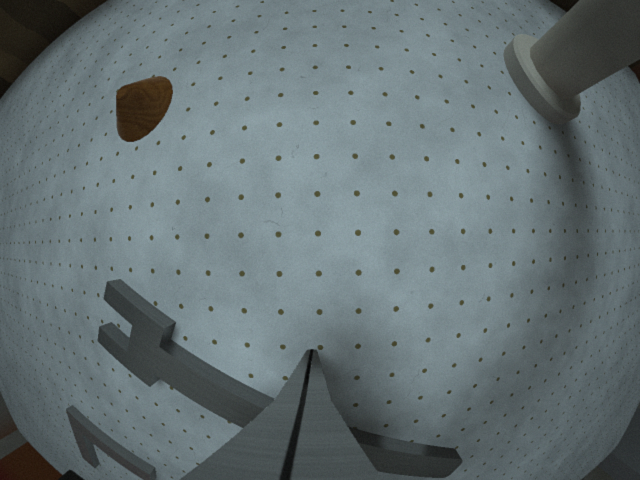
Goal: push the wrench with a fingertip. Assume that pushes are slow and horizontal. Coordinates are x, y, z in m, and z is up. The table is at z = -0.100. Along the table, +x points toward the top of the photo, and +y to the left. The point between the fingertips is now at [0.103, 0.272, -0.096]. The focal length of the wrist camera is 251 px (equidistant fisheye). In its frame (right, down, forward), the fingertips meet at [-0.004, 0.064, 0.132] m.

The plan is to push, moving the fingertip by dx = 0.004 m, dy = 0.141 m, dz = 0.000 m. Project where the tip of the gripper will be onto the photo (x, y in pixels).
[121, 322]

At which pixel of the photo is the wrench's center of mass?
[263, 415]

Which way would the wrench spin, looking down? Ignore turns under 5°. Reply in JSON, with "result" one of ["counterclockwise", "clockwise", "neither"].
{"result": "counterclockwise"}

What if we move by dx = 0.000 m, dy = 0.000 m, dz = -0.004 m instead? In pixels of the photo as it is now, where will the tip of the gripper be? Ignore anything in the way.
[312, 349]
